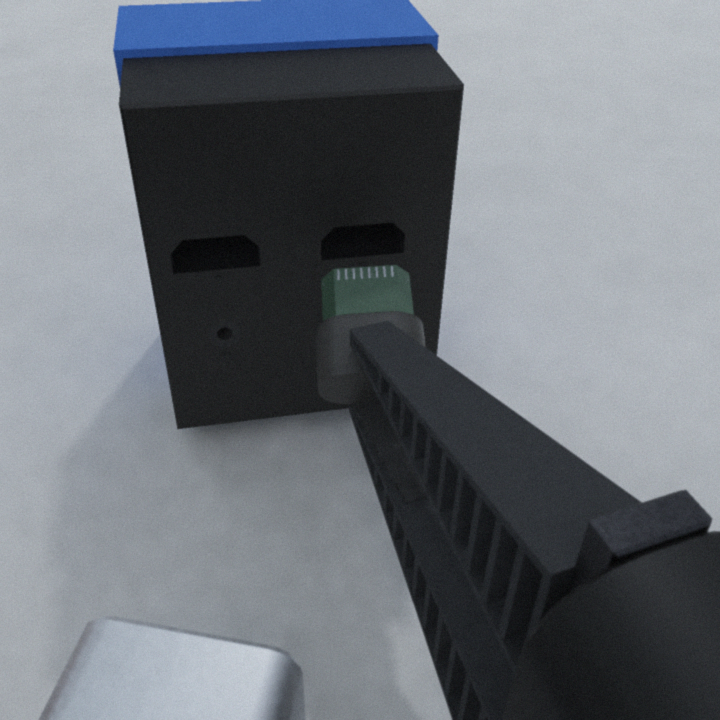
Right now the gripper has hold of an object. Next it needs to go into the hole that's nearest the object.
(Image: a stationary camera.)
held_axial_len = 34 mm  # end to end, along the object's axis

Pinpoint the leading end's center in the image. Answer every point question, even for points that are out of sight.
(365, 277)

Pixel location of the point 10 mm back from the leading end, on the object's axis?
(367, 308)

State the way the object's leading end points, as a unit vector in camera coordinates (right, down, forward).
[-0.06, -0.84, 0.54]

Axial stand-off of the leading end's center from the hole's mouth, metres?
0.016 m

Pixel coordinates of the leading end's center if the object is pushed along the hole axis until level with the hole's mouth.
(353, 245)

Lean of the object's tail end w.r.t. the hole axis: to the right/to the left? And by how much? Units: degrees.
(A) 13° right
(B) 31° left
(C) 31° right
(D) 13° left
D

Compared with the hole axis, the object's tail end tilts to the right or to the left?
left

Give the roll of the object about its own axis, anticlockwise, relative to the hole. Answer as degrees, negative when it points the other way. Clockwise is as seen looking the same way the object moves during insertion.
5

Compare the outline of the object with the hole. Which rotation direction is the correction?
Clockwise

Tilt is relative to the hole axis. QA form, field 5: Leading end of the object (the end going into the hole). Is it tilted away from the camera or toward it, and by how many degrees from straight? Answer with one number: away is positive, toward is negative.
-15°

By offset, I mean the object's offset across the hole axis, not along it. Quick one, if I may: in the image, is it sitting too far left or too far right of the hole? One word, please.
left
